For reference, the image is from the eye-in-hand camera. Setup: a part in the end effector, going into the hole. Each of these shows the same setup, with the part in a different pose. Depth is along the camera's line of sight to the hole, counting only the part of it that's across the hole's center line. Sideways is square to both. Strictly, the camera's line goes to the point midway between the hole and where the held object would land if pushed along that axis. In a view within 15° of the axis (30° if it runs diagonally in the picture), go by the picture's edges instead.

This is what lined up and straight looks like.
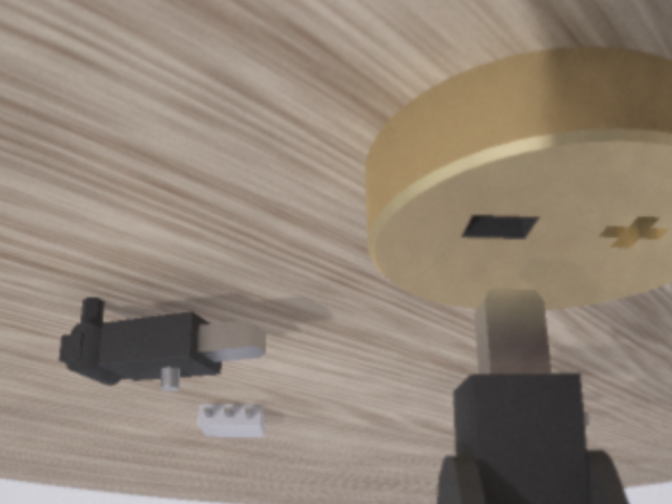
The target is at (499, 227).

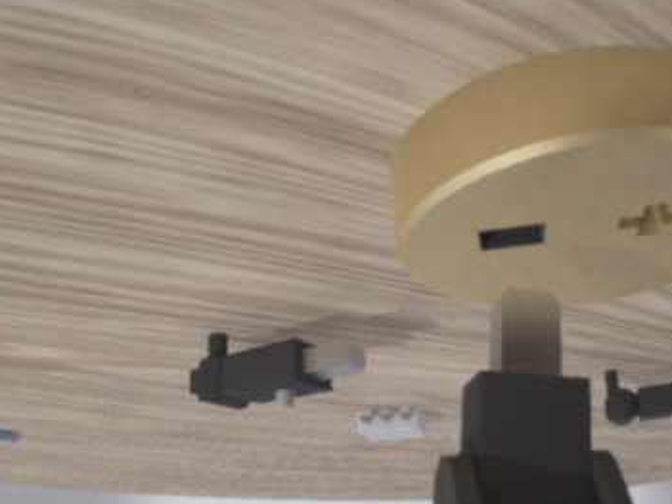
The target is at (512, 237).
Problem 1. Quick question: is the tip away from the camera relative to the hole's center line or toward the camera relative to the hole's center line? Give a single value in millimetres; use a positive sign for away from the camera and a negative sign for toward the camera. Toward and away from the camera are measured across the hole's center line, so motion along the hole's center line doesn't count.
-4.1
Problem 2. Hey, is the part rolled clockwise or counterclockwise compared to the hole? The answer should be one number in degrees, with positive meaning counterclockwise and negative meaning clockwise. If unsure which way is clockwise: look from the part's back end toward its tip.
-18.3

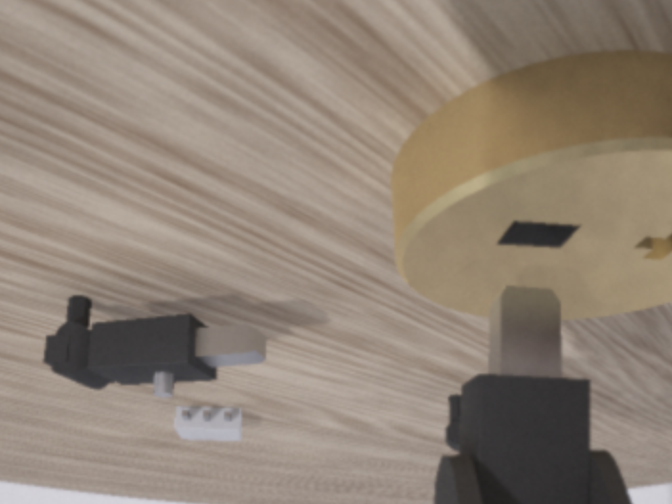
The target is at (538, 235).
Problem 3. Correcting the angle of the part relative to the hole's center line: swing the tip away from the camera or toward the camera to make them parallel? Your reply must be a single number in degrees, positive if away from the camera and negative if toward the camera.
2.9
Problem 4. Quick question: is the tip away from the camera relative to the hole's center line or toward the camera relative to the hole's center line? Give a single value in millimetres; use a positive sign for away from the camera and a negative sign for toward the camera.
1.9
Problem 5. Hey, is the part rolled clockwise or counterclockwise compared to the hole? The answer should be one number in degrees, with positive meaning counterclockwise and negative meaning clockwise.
3.7

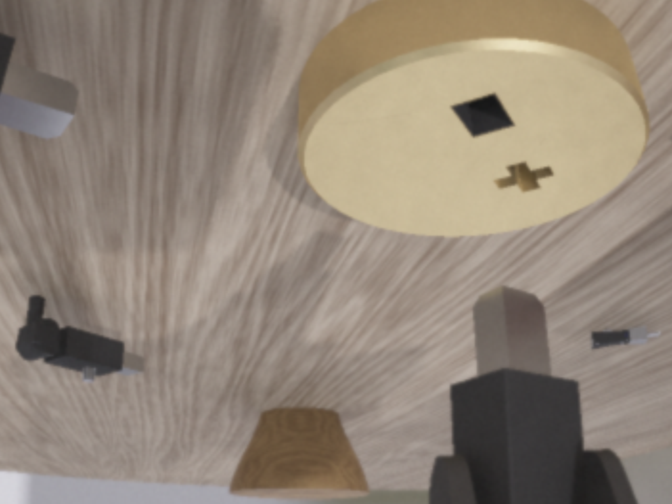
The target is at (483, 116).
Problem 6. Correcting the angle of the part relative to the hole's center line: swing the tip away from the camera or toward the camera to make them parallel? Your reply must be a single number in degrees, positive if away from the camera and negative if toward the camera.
0.0
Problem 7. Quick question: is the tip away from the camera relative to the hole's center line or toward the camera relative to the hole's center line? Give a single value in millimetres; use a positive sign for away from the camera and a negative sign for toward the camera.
-0.2
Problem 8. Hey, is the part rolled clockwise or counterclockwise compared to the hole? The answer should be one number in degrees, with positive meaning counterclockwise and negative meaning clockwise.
26.6

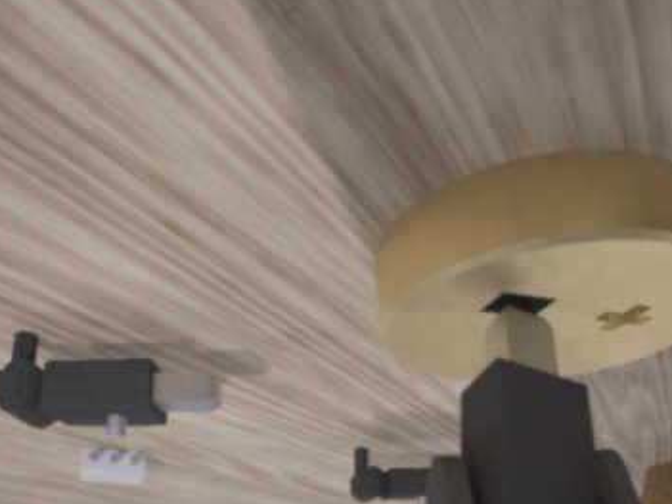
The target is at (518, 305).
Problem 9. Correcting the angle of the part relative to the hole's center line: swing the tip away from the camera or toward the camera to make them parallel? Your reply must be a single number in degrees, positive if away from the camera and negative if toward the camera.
-17.6
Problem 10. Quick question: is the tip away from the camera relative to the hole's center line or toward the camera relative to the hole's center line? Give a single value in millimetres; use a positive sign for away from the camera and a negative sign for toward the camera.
-1.5
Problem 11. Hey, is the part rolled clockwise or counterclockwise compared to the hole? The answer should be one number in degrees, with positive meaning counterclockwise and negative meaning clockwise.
-2.2

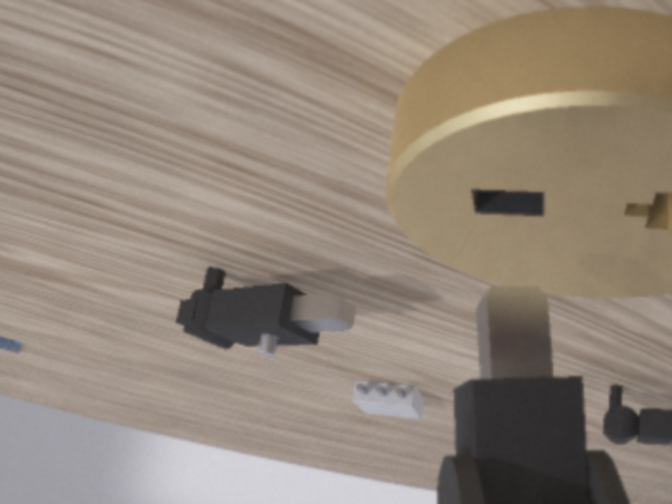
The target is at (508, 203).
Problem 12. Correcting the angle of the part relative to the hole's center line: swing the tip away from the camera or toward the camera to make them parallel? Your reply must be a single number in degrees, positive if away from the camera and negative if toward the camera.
5.7
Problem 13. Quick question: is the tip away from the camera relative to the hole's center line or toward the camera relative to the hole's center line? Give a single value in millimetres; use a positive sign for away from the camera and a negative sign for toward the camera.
1.7
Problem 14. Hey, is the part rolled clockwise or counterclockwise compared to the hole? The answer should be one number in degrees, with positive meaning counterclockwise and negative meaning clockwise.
-17.7

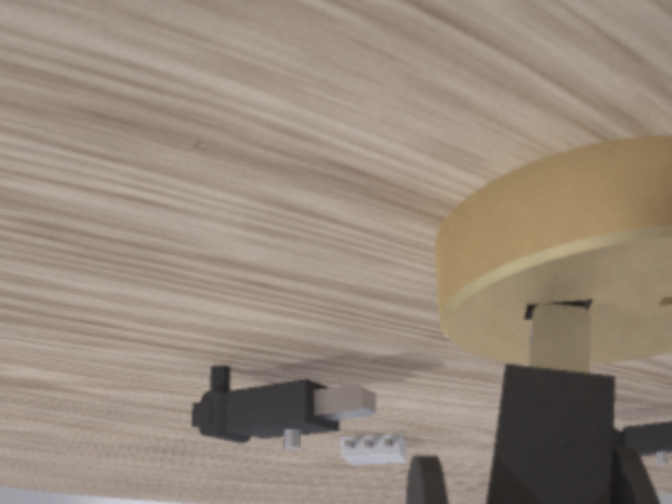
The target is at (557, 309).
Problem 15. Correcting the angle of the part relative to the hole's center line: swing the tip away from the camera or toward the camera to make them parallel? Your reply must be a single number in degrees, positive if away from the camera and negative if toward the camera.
-17.6
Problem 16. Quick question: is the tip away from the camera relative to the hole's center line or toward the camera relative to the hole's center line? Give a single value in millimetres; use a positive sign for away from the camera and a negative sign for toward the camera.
-2.1
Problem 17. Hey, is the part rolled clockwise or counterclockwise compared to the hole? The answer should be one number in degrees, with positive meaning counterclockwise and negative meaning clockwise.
-1.3

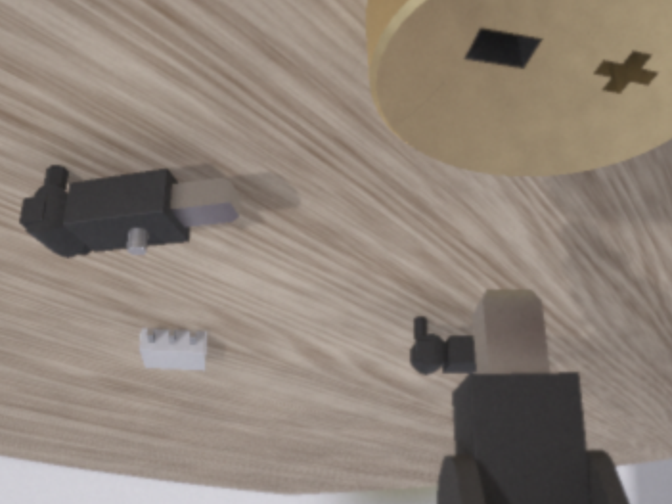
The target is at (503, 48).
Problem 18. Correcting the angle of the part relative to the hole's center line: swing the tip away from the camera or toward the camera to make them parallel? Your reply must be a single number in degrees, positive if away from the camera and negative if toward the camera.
-1.2
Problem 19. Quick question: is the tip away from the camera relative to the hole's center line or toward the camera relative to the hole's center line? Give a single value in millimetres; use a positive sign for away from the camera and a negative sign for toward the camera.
9.3
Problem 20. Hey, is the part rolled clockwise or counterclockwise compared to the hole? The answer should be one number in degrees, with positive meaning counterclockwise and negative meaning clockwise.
7.1
